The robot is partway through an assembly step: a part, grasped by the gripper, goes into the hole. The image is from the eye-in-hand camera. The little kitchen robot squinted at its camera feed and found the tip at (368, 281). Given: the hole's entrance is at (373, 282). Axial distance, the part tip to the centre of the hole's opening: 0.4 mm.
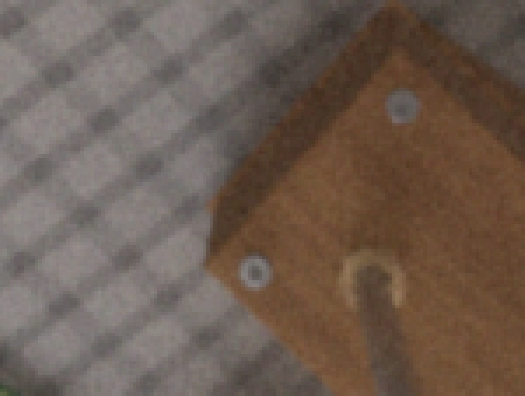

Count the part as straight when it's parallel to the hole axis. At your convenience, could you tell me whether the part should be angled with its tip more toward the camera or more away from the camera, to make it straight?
Toward
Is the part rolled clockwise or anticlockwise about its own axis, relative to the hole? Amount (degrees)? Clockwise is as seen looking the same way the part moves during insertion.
1.7 deg clockwise
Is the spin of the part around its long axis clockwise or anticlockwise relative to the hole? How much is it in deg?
1.7 deg clockwise
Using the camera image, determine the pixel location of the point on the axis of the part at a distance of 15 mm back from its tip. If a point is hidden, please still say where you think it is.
(382, 330)
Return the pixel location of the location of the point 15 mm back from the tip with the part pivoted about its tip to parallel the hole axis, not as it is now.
(372, 342)
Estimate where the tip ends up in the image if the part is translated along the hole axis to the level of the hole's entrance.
(368, 279)
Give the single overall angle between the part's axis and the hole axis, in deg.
7.6
